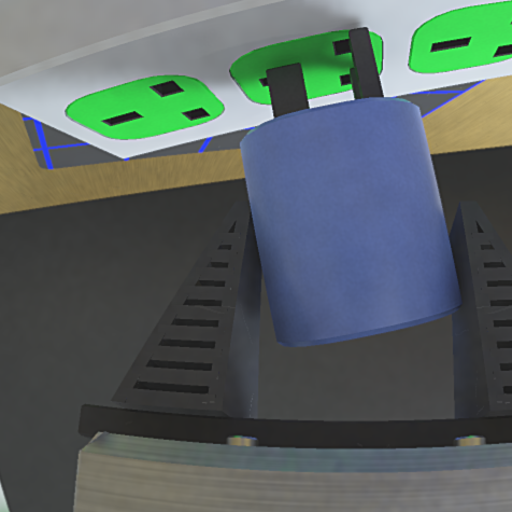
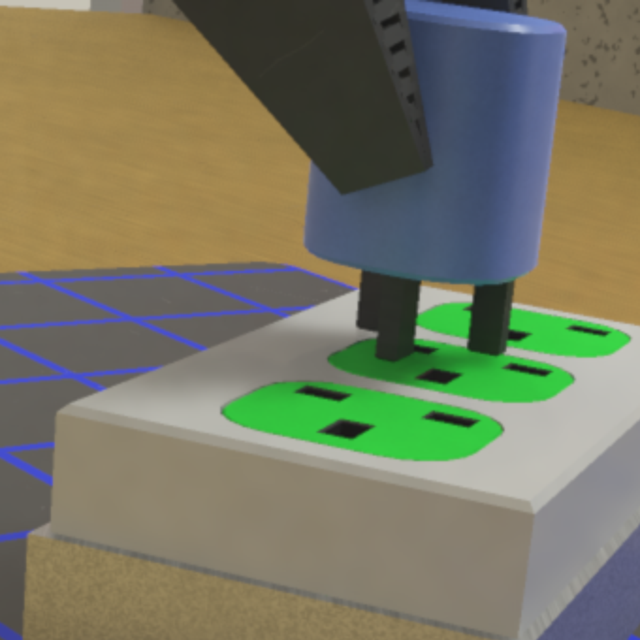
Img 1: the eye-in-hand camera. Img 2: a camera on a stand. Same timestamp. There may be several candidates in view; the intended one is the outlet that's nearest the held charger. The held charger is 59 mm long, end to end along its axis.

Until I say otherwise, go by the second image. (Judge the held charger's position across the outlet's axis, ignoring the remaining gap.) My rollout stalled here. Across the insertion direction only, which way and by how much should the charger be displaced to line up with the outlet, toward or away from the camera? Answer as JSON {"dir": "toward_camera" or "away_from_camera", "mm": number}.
{"dir": "toward_camera", "mm": 4.8}

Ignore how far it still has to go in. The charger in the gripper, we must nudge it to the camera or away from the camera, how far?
To the camera, 4.8 mm.

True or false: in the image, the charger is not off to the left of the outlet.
False

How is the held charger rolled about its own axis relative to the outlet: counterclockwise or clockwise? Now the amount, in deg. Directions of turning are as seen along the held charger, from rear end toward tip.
2° clockwise

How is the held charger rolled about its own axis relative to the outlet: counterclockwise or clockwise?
clockwise
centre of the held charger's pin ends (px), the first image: (316, 61)
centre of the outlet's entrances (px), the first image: (310, 71)
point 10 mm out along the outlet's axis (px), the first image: (318, 110)
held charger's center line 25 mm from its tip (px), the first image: (337, 167)
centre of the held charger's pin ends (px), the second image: (410, 350)
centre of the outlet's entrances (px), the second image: (452, 368)
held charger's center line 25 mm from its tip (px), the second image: (425, 211)
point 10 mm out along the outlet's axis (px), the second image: (459, 312)
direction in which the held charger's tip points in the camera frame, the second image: [-0.13, 0.95, 0.30]
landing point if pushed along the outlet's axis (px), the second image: (409, 356)
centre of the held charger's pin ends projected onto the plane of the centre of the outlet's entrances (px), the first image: (315, 56)

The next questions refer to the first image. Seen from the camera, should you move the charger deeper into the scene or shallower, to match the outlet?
Deeper

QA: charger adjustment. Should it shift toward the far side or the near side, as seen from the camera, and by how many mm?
Far side, 9.0 mm
